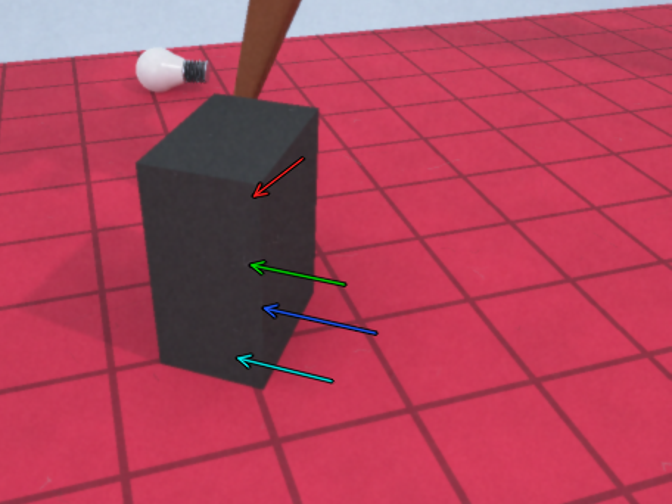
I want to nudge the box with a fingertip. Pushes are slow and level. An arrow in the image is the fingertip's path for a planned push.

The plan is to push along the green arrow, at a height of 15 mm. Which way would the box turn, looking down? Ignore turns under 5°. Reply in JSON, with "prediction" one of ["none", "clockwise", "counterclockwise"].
{"prediction": "counterclockwise"}
